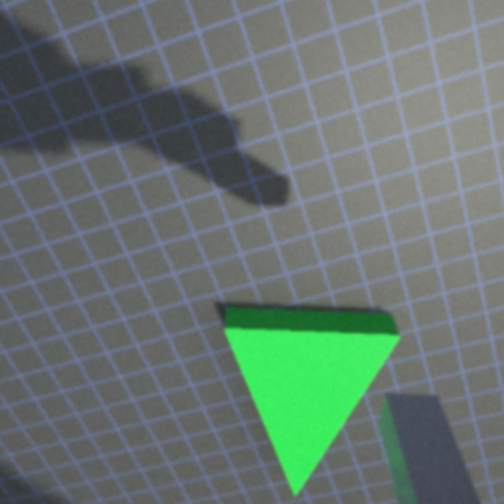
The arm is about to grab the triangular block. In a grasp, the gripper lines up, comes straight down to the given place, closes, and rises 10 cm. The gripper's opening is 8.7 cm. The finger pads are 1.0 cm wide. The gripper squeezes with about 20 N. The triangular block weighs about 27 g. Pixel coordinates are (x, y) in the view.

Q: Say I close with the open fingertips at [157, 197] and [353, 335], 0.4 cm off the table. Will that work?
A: No.
